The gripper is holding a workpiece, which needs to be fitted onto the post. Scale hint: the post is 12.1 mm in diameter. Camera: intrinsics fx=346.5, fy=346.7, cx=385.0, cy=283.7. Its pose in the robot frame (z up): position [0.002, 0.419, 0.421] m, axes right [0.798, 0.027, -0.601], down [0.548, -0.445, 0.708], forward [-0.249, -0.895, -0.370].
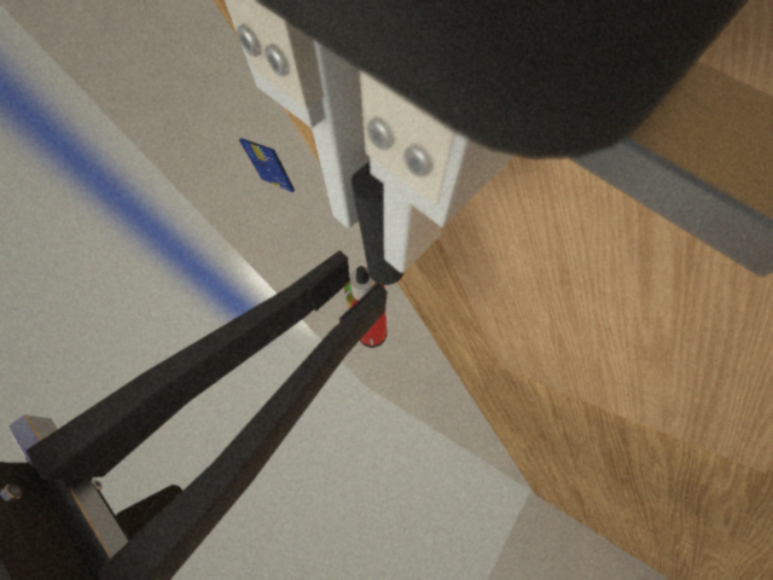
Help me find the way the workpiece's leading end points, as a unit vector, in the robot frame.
[0.04, -1.00, -0.06]

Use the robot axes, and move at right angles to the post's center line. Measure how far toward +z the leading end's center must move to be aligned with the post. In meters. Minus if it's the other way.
0.0063

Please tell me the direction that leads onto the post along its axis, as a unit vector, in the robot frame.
[0.00, -1.00, -0.07]

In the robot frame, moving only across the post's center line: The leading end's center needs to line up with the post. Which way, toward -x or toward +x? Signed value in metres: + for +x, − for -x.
-0.0083

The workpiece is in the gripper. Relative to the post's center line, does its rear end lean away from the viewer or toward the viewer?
Away

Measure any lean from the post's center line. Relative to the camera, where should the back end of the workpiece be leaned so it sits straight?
Toward the camera

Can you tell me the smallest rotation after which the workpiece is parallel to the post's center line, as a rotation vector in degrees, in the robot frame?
[0, 0, -2]

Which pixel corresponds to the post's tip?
(360, 269)

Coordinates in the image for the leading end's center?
(386, 268)

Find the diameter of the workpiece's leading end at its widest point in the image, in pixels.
37 px

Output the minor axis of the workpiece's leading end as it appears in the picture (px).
32 px

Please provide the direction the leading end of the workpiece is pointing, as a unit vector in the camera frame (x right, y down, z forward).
[0.04, 0.42, 0.91]

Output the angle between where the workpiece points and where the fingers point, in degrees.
3 degrees

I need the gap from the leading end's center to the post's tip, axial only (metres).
0.0004 m

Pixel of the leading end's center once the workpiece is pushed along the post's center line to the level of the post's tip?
(386, 269)

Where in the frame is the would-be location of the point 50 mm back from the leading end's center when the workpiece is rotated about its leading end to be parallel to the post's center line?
(384, 189)
